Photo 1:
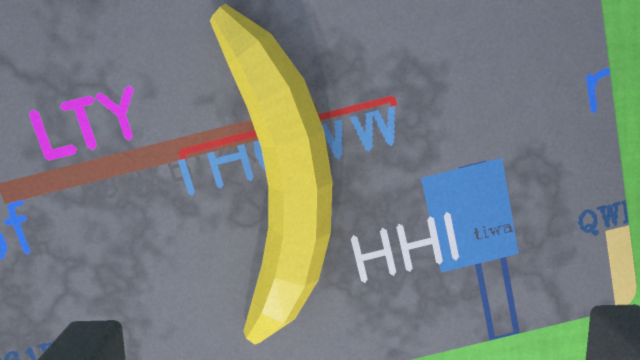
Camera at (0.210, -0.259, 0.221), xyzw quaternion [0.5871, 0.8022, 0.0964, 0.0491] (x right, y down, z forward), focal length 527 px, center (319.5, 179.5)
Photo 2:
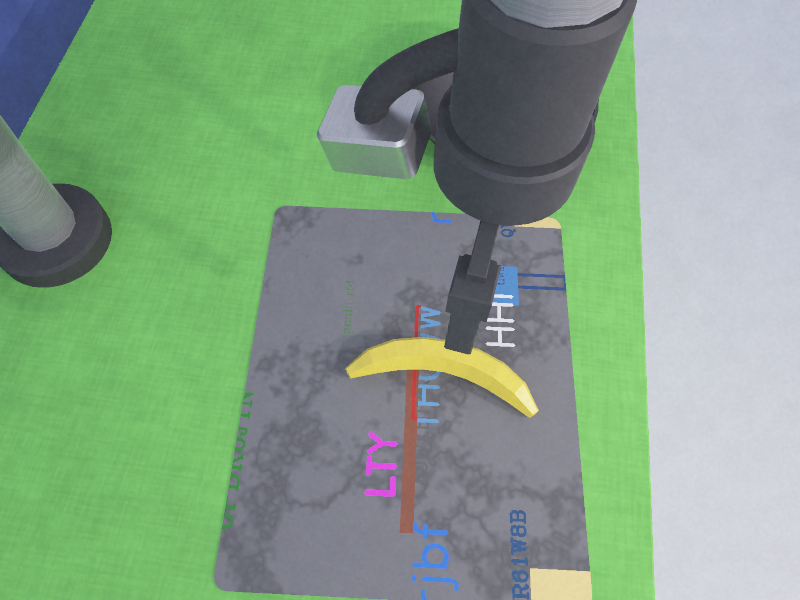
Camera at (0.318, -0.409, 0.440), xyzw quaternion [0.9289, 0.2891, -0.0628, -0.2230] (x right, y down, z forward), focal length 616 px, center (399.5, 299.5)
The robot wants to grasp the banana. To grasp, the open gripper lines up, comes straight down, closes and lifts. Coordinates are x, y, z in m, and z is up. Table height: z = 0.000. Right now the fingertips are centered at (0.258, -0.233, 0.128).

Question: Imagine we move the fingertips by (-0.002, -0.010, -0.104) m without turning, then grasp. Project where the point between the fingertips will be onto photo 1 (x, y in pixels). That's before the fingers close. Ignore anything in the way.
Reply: (307, 194)

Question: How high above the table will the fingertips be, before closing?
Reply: 0.025 m

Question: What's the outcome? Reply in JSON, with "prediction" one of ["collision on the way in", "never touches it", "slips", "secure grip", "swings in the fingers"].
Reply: {"prediction": "never touches it"}

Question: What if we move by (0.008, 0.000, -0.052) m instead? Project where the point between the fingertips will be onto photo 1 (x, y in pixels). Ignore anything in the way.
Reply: (331, 277)

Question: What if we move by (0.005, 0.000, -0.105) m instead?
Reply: (326, 219)

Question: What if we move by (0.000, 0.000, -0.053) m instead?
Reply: (339, 253)

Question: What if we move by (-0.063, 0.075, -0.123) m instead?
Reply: (547, 106)

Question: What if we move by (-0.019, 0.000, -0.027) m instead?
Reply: (372, 219)

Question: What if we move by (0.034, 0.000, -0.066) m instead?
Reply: (304, 334)
